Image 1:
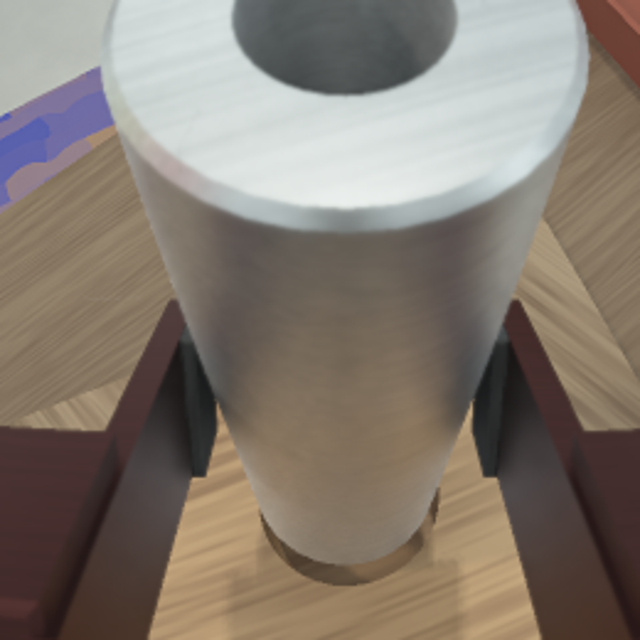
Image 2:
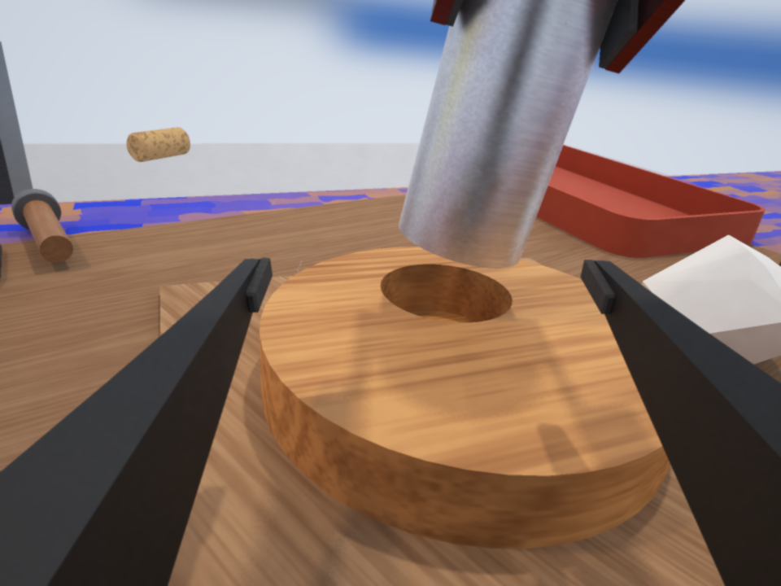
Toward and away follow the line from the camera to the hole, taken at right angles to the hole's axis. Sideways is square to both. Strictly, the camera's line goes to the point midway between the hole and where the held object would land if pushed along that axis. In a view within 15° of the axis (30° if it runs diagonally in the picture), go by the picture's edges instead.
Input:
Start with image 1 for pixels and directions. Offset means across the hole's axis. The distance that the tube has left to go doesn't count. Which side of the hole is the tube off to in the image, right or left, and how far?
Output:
Right, 1.6 mm

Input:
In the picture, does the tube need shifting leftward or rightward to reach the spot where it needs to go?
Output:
It needs shifting leftward.

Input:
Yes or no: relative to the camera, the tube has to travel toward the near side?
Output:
No

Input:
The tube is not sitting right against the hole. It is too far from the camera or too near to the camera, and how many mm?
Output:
Too near to the camera, by 0.9 mm.

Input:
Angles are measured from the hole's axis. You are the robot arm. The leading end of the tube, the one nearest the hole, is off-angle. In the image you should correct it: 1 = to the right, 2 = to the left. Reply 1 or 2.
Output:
1

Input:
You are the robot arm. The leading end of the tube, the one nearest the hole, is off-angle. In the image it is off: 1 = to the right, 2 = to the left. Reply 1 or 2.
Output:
2

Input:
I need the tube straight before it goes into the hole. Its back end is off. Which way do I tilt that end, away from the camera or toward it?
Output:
Away from the camera.

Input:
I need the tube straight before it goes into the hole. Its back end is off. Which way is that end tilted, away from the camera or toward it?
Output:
Toward the camera.
